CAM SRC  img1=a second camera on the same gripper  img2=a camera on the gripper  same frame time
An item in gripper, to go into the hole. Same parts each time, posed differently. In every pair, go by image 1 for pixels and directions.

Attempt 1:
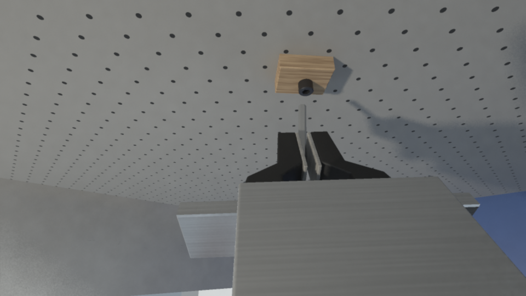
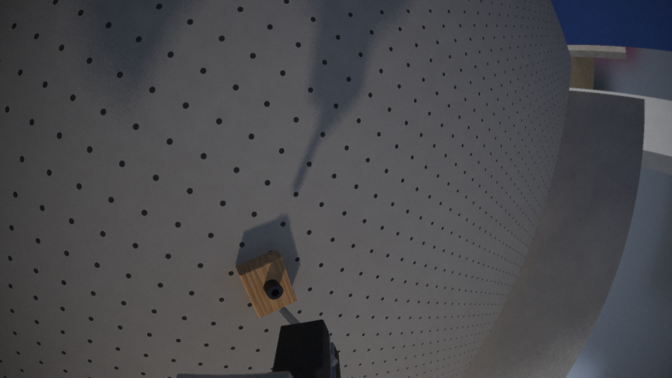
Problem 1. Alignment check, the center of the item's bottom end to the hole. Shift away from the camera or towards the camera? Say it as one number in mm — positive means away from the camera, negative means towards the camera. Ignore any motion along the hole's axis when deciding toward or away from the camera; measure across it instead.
2.0
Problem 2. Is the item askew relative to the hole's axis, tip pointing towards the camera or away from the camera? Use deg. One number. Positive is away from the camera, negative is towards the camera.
-5
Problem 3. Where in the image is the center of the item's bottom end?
[302, 105]

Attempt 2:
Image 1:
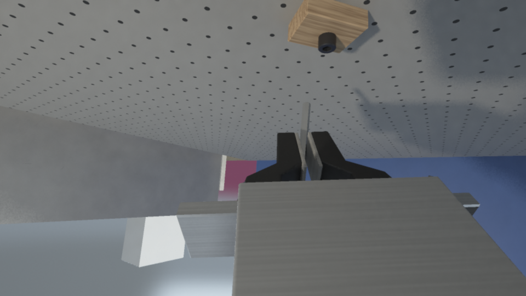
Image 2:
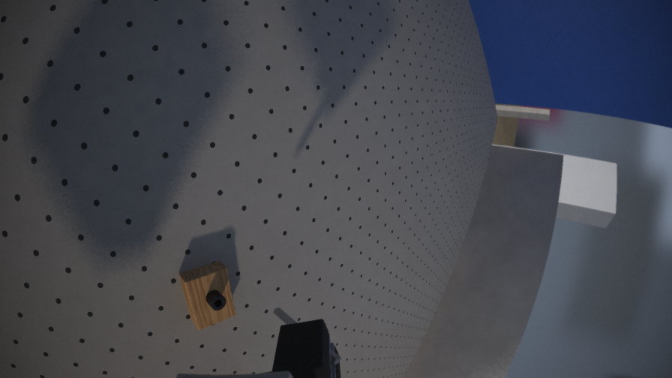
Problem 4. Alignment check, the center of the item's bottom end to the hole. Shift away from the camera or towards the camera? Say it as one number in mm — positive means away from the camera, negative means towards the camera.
-16.0
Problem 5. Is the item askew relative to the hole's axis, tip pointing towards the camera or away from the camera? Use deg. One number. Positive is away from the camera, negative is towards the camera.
3
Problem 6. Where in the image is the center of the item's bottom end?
[306, 103]

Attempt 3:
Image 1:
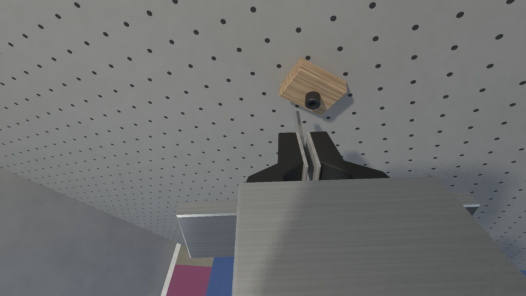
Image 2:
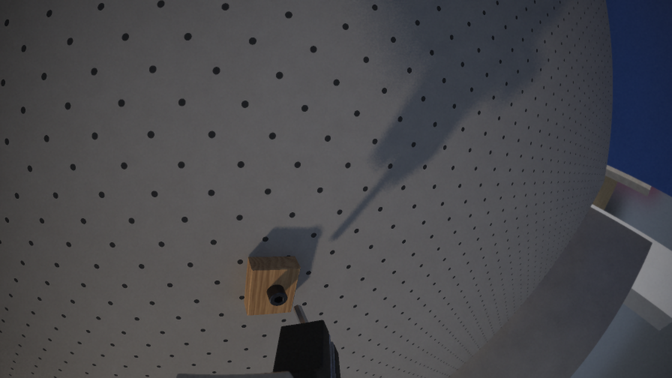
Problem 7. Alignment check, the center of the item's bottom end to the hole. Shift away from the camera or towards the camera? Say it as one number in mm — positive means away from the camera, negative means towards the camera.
-5.1
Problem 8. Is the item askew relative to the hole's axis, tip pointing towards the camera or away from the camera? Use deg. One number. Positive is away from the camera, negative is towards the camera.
0
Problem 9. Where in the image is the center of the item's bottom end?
[295, 112]
